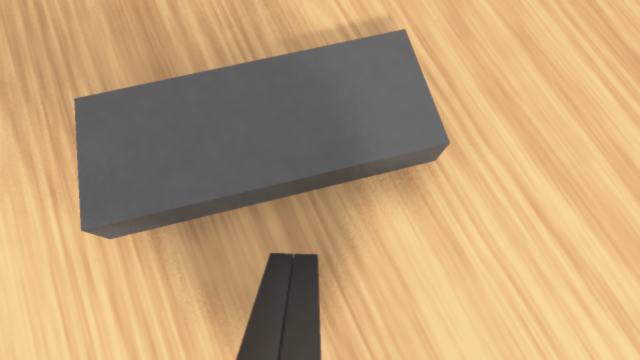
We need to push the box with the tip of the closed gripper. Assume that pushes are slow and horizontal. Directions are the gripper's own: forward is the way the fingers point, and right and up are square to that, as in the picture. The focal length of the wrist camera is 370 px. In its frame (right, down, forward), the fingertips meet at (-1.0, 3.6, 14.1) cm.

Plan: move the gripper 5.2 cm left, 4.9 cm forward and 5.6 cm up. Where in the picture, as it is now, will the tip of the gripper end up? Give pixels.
(185, 98)

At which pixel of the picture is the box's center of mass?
(262, 131)

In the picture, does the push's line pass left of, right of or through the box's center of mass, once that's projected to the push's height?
Left of it

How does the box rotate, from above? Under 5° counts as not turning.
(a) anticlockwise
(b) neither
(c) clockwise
c

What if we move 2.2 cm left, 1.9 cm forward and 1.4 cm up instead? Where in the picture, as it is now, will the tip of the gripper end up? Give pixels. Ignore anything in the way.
(245, 216)

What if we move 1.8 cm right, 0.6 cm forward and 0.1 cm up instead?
(341, 263)
